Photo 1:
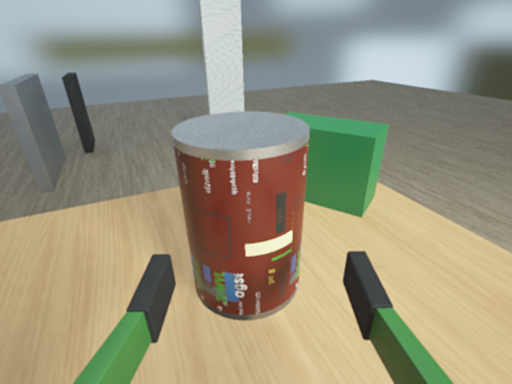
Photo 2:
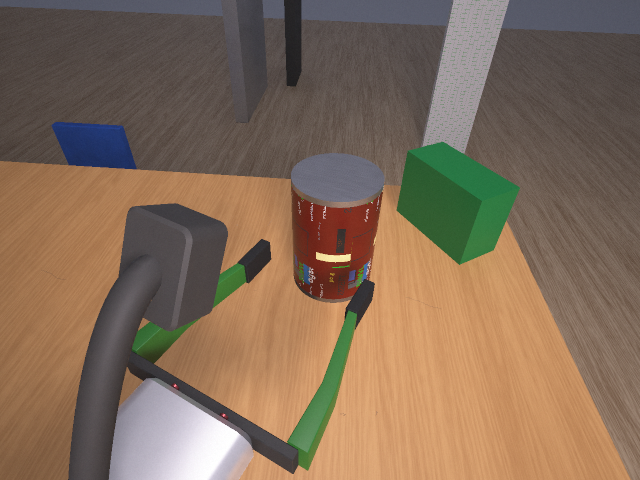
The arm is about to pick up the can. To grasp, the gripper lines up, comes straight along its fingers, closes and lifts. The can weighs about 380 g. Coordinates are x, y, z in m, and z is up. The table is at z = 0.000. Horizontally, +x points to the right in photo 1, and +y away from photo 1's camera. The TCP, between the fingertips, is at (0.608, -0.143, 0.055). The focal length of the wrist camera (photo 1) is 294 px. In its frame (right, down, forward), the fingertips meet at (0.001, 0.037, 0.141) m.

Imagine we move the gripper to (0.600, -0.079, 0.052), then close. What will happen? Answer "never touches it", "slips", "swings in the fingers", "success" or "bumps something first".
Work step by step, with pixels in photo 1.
Open fingertips: (186, 207) and (307, 205)
Their height above the table: 0.052 m
Way in: clear.
The fingers overlap it by 0.050 m from their tips.
Width at the pads: 0.073 m
Once gripped, the pads press on it head-on.
Weight: about 380 g
Center of mass: (244, 212)
The pads can hold that.
Answer: success

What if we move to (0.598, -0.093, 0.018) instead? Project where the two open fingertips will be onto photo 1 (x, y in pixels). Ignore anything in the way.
(185, 260) and (304, 258)

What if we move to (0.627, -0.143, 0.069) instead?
(210, 245) and (390, 242)

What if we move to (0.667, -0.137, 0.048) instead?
(295, 269) and (457, 267)

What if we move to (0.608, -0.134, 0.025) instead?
(186, 299) and (333, 297)

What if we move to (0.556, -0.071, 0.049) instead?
(127, 205) and (243, 203)

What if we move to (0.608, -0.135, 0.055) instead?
(177, 257) and (339, 255)

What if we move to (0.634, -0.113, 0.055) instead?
(233, 232) and (377, 229)
